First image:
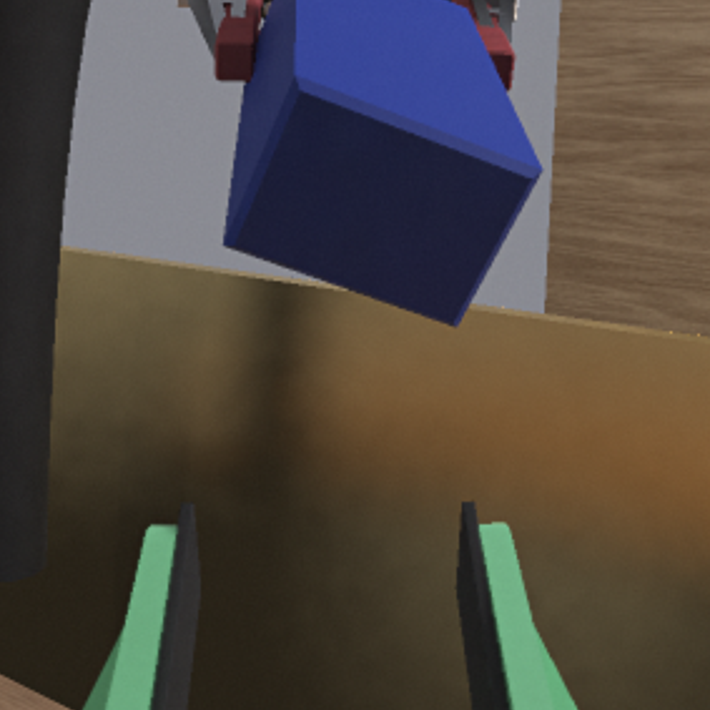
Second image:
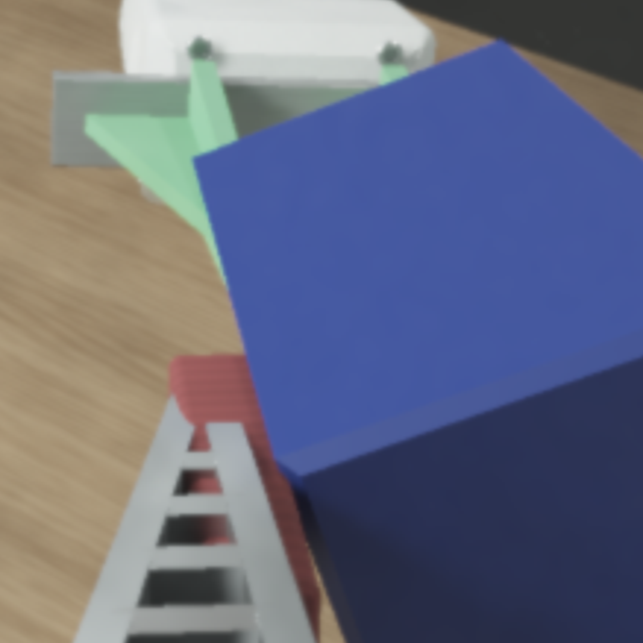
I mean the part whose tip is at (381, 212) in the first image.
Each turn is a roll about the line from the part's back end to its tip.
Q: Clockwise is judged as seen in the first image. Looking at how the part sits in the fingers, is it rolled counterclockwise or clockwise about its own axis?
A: Clockwise

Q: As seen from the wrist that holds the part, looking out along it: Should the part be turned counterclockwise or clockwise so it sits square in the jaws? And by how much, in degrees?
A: Clockwise, 20 deg

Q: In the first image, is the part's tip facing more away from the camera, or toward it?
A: Toward

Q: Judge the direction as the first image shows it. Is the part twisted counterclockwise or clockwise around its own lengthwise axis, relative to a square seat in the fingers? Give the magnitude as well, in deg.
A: Clockwise, 20 deg

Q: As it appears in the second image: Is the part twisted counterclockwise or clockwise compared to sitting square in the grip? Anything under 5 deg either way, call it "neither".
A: Counterclockwise
